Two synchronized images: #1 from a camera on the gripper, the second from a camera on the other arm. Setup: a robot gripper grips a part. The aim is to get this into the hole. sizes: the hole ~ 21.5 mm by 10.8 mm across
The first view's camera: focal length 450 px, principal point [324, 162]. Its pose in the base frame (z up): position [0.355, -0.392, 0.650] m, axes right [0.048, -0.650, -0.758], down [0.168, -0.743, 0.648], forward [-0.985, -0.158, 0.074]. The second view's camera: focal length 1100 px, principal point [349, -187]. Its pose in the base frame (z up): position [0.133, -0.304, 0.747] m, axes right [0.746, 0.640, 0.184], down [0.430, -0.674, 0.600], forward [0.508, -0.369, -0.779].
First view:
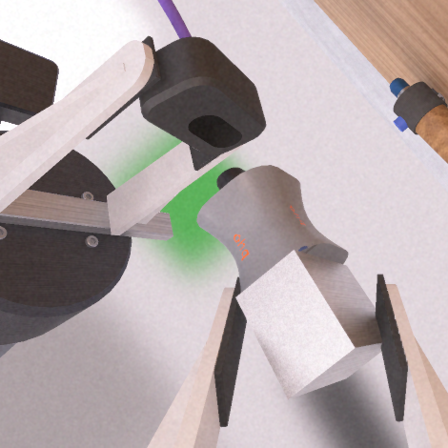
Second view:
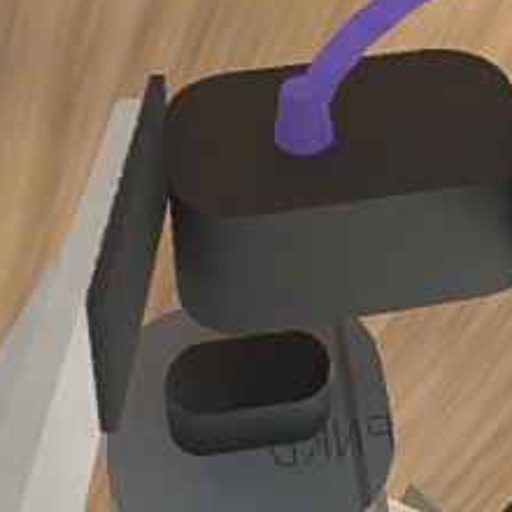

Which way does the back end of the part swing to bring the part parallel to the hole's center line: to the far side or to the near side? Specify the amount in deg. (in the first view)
7 degrees to the far side

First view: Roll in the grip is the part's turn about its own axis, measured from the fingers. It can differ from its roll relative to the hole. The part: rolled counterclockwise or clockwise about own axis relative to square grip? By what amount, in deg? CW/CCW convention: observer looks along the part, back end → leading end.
28 degrees counterclockwise

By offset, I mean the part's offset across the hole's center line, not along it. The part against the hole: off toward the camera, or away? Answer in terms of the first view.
away
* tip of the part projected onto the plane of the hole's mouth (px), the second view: [244, 263]

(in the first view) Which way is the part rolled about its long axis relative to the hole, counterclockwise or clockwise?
counterclockwise
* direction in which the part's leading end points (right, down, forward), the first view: [-0.53, -0.71, 0.47]
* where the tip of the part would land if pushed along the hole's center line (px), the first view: [229, 139]
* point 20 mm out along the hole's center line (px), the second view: [310, 394]
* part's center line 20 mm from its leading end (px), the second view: [250, 453]
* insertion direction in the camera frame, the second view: [-0.01, -0.94, -0.33]
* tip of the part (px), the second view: [250, 371]
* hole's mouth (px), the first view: [216, 132]
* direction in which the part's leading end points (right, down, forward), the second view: [0.05, -0.81, -0.58]

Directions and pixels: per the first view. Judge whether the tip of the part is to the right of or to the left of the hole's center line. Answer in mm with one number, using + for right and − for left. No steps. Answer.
+3

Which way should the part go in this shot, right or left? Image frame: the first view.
It should go left.
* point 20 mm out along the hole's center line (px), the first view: [228, 188]
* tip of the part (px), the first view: [238, 181]
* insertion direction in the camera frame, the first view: [-0.29, -0.86, 0.43]
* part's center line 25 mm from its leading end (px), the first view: [277, 244]
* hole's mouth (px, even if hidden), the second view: [306, 257]
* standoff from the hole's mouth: 15 mm
